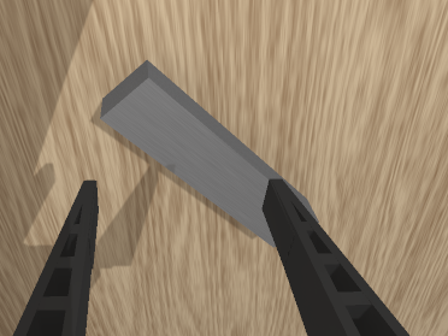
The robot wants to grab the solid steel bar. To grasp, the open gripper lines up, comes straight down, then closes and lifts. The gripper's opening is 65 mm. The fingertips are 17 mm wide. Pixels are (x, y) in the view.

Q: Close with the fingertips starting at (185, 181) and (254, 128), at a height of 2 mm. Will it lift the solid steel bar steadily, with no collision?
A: Yes
